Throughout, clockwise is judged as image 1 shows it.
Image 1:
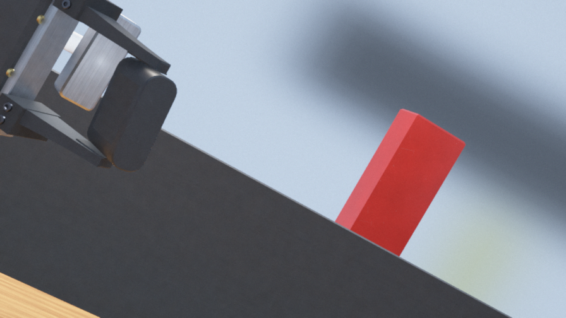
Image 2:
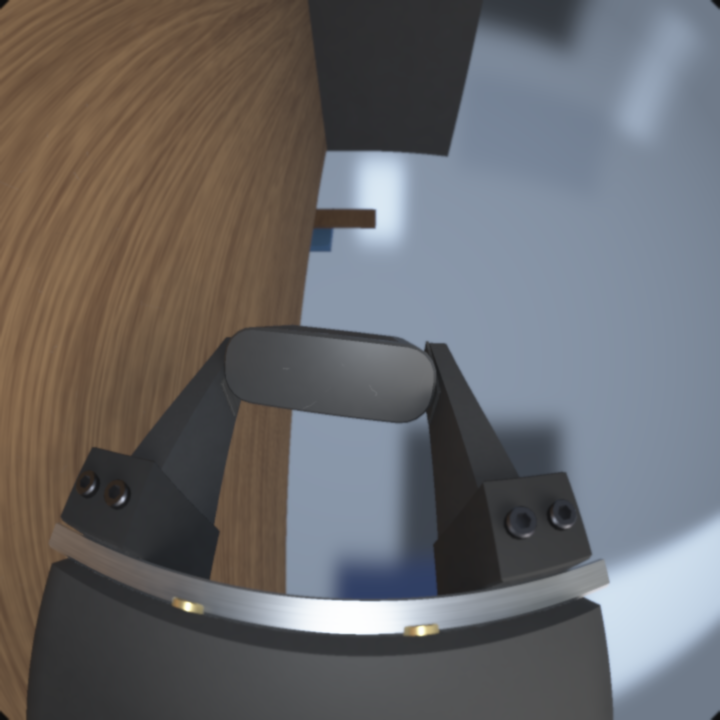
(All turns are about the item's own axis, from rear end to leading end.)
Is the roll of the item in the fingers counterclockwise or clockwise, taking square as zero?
Counterclockwise
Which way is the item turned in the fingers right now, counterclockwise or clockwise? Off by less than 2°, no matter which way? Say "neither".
Counterclockwise
